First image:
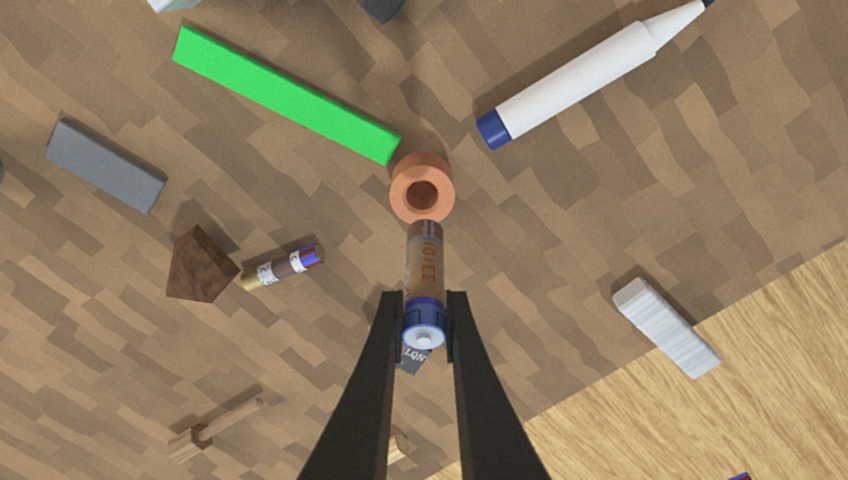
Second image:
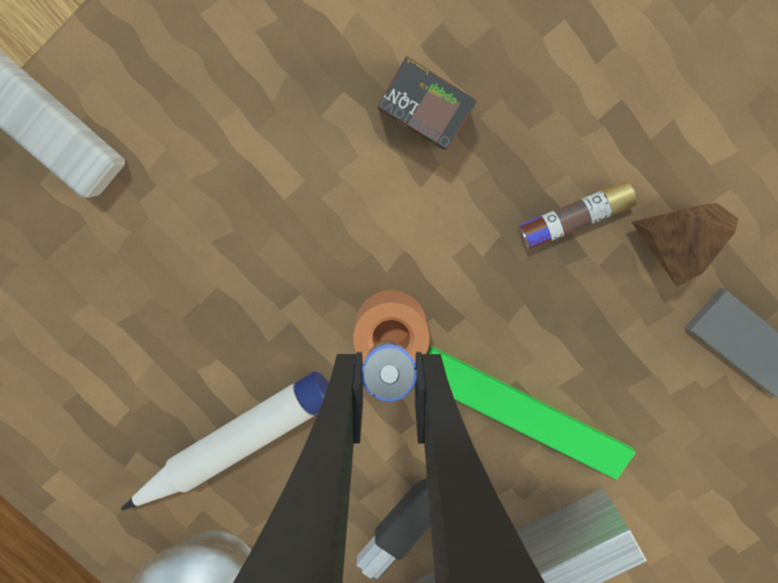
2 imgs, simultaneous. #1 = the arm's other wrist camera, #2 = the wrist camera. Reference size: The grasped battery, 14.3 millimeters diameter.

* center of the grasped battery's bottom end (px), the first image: (425, 231)
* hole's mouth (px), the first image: (422, 196)
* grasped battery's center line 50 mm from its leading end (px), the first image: (423, 338)
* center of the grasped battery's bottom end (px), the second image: (387, 361)
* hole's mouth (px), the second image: (391, 339)
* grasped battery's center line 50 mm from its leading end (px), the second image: (389, 373)
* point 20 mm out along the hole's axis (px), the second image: (391, 357)
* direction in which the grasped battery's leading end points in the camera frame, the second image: [-0.01, 0.05, 1.00]
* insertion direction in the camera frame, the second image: [0.00, -0.25, 0.97]
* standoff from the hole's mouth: 29.9 mm
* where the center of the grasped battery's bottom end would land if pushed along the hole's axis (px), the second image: (387, 334)
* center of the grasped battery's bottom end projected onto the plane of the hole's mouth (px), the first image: (425, 201)

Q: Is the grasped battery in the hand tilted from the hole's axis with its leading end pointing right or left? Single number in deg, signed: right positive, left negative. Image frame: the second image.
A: -1

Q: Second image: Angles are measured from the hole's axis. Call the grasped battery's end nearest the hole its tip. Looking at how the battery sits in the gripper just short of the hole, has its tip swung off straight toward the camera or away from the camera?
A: Its tip has swung 17° away from the camera.

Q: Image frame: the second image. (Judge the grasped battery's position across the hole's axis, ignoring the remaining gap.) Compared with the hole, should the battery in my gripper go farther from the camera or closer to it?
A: It should go farther from the camera.

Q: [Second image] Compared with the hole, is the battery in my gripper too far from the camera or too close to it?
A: It's too close to the camera.

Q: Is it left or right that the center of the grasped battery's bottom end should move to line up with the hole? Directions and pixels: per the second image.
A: right

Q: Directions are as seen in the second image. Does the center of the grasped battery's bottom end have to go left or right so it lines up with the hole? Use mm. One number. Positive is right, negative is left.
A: 1.4
